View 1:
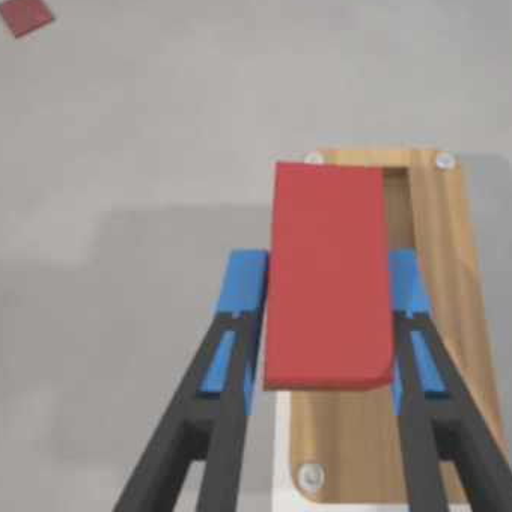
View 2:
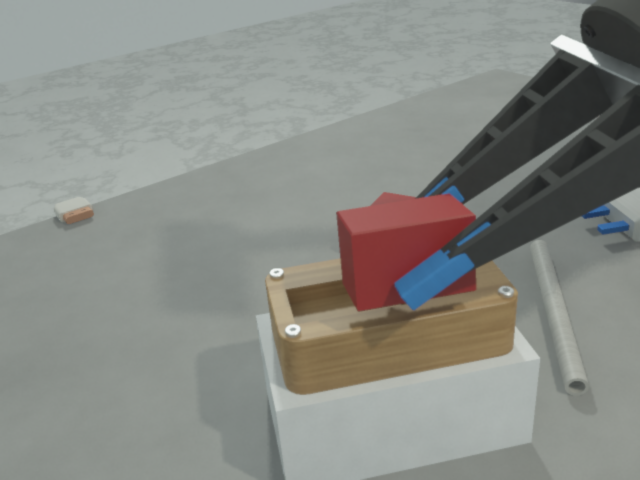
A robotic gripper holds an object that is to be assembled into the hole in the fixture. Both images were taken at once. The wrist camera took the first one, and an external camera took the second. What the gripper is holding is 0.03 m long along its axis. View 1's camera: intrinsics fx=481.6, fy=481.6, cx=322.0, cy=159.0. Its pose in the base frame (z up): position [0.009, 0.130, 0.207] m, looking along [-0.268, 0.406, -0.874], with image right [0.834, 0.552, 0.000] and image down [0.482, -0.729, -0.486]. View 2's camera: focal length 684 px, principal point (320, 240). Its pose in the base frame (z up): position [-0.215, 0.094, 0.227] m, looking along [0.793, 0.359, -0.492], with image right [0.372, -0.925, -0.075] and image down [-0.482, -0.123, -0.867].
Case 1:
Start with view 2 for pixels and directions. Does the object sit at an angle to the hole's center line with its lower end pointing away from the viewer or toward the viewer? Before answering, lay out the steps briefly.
If it were straight, the object would be seen about 56° from end-on
It's seen about 63° from end-on
Its rear end leans 63 - 56 = 7° away from the viewer, so its lower end points toward the viewer
Answer: toward
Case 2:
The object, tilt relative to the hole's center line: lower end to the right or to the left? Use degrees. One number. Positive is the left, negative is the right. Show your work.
Lower end at (407, 287)
30 mm back along its center line: (403, 213)
If it were straight, that would be at (406, 217)
The difference has a component of 2.1 px to the left
At about 2.83 px/mm, that's 2.1 / 2.83 = 0.7 mm
Its rear end leans asin(0.7 / 30) = 1° that way, so its lower end points to the right
Answer: -1
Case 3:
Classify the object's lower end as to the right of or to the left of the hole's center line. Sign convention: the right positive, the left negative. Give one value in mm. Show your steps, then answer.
Lower end at (407, 287), hole at (346, 296)
Gap along the axis ≈ 10.5 mm
Pushed straight in, it lands at (407, 310)
Its miss has a component of 60.9 px to the right
Scale that way ≈ 2.57 px/mm
Offset = 60.9 / 2.57 = 23.7 mm
Answer: 23.7
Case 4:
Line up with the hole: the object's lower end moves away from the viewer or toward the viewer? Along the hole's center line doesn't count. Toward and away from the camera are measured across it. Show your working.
View 2: lower end at (407, 287), hole at (346, 296)
View 1: lower end at (314, 295), hole at (372, 234)
Let g be the gap along the axis, d the offset away from view 2's camera, and s the offset to the right in view 2
s ≈ 23.7 mm
In view 2 it looks 1.6 mm out along the axis: 0.83 g + 0.56 d - 0.03 s = 1.6
In view 1 it looks -10.3 mm across the axis (right is positive): 1.0 d + 0.04 s = -10.3
Solving: g = 10.4 mm, d = -11.2 mm
Answer: away
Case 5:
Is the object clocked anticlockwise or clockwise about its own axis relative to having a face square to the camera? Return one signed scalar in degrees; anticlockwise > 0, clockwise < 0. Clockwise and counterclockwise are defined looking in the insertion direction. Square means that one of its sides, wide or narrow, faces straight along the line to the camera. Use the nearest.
16
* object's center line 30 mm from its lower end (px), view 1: (330, 260)
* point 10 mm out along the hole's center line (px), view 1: (375, 222)
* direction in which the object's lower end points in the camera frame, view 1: [-0.12, 0.48, 0.87]
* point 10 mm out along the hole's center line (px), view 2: (344, 275)
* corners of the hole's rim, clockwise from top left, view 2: (285, 289), (391, 270), (410, 303), (295, 324)
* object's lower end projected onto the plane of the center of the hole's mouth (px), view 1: (315, 304)
